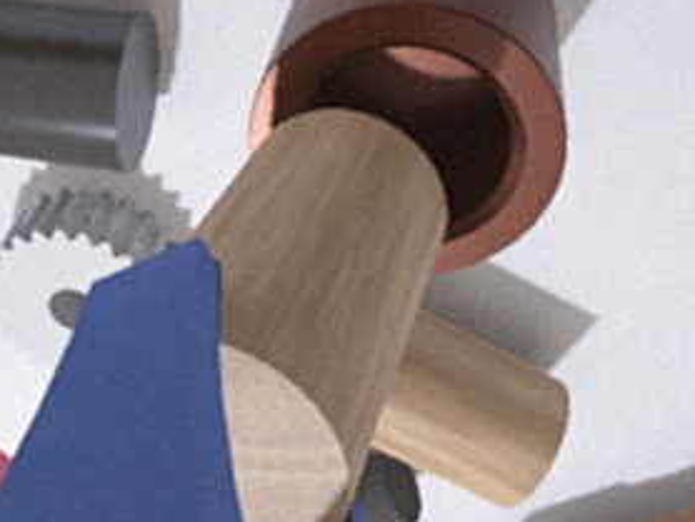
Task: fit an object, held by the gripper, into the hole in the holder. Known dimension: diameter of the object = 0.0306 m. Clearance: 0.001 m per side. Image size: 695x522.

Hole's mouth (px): [403, 151]
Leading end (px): [341, 207]
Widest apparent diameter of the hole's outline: 215 px
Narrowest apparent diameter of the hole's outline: 183 px
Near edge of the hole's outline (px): [421, 55]
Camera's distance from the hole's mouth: 16.7 cm
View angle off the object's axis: 30 degrees
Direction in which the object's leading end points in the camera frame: [0.32, -0.46, 0.83]
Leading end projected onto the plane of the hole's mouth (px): [350, 164]

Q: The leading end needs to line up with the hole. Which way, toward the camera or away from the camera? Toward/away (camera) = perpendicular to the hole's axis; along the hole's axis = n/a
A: Toward

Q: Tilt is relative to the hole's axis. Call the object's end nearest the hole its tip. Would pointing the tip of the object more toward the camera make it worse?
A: No

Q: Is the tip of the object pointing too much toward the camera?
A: No

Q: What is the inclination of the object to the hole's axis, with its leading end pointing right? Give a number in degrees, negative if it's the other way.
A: 8

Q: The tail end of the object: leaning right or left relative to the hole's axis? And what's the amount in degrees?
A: Left, 8 degrees

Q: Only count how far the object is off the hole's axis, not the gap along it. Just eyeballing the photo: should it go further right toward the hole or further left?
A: It should go further right.

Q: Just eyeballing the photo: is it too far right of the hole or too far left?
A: It's too far left.
